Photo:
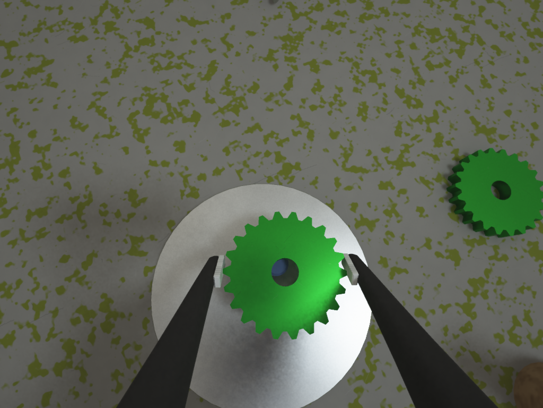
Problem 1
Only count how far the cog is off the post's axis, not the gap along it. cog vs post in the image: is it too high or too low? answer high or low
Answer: low
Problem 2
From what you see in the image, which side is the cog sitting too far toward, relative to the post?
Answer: The right
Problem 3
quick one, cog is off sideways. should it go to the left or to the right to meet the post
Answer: to the left
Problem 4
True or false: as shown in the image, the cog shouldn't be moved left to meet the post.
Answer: False
